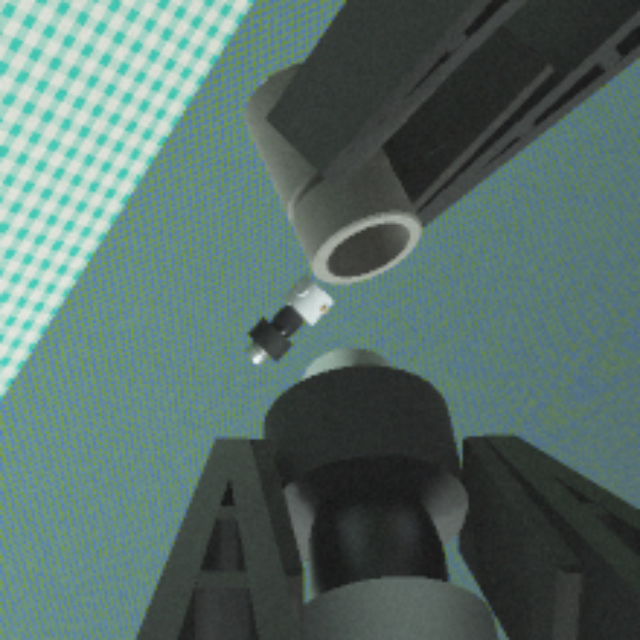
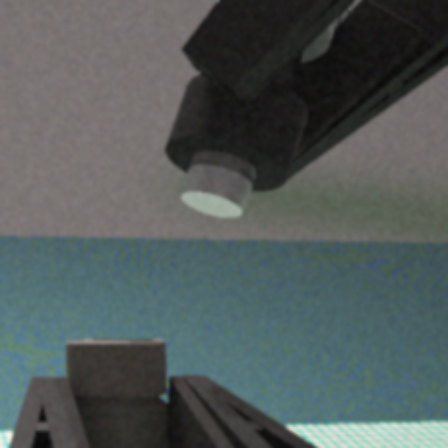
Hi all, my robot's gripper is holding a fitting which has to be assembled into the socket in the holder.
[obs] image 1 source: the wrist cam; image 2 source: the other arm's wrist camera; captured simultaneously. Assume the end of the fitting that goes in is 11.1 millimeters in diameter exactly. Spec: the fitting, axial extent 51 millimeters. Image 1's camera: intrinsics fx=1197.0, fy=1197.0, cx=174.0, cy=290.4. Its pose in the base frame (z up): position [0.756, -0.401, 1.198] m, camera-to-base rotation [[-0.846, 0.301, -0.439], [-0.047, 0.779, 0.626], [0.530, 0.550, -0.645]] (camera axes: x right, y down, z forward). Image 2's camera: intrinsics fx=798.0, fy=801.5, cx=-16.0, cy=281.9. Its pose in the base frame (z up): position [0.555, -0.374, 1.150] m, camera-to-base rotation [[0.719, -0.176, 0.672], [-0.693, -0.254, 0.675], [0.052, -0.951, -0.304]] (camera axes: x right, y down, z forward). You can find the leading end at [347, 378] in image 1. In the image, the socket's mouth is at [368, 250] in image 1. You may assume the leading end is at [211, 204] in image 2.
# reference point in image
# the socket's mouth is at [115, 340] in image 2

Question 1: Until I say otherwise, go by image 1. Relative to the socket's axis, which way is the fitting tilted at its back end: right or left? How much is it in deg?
Left, 11°

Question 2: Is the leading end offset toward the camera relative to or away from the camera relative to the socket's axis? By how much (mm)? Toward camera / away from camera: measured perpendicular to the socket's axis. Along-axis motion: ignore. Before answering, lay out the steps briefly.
Image 1: leading end at [347, 378], socket at [368, 250]
Image 2: leading end at [211, 204], socket at [115, 340]
Let g be the gap along the axis, d the offset away from image 1's camera, and s the offset to the right in image 1
s ≈ -9.3 mm
In image 1 it looks 12.7 mm out along the axis: 0.88 g + 0.48 d + 0.01 s = 12.7
In image 2 it looks 16.8 mm across the axis (right is positive): -0.99 d - 0.11 s = 16.8
Solving: g = 23.2 mm, d = -15.9 mm
=> Toward, 15.9 mm

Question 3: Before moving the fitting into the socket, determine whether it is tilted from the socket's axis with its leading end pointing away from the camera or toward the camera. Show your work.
If it were straight, the fitting would be seen about 67° from end-on
It's seen about 49° from end-on
Its back end leans 67 - 49 = 18° toward the camera, so its leading end points away from the camera
=> Away

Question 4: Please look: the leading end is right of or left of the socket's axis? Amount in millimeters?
Left, 9.3 mm
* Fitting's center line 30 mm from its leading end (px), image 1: [381, 599]
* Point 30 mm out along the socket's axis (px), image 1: [459, 437]
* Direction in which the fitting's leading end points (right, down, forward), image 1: [-0.01, -0.70, 0.72]
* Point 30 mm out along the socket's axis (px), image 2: [112, 161]
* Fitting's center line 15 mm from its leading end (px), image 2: [237, 127]
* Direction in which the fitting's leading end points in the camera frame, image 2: [-0.35, 0.92, -0.15]
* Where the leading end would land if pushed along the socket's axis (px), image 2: [214, 339]
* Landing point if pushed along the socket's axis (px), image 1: [280, 226]

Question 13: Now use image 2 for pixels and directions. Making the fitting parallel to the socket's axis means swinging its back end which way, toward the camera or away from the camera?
Toward
